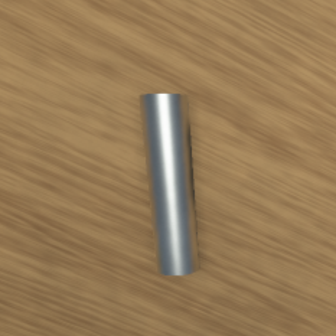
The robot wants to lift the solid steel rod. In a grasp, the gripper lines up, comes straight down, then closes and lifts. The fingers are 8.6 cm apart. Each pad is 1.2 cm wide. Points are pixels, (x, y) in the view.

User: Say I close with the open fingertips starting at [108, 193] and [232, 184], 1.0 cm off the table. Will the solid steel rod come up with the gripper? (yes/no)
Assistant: yes
